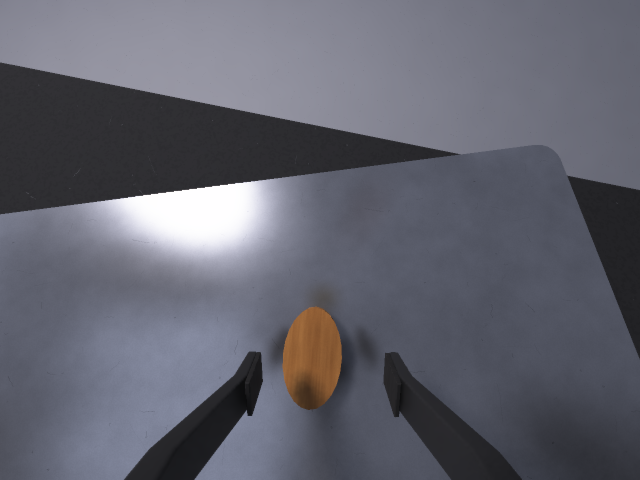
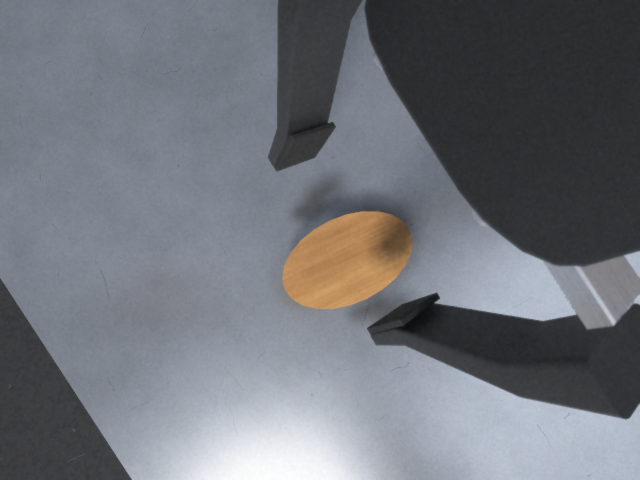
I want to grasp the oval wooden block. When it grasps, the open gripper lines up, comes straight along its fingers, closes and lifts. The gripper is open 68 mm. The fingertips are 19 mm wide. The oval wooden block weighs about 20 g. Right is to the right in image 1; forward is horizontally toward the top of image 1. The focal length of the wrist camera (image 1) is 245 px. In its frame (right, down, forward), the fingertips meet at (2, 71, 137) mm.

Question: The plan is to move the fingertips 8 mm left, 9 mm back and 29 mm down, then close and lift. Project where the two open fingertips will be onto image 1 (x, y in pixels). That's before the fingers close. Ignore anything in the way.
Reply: (260, 368) and (362, 369)

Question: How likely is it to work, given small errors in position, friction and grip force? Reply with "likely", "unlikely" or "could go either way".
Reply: unlikely

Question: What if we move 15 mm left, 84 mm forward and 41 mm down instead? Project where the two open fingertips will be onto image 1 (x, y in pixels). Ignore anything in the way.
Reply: (261, 237) and (346, 237)

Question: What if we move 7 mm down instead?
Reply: (265, 363) and (381, 363)

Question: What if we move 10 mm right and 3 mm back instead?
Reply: (279, 372) and (402, 372)

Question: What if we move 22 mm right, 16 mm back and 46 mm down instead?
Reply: (306, 372) and (400, 372)

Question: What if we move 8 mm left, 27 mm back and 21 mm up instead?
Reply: (230, 443) and (380, 445)
